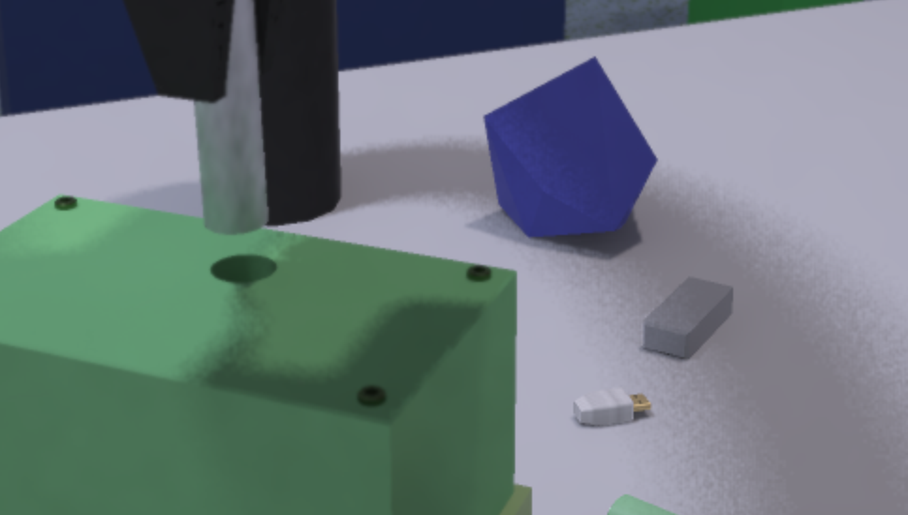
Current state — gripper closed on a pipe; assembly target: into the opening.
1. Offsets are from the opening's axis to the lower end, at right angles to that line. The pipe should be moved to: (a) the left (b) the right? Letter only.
b
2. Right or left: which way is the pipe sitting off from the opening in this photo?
left
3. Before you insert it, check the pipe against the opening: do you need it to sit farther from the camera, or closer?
Farther
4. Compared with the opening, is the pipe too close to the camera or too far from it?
Too close
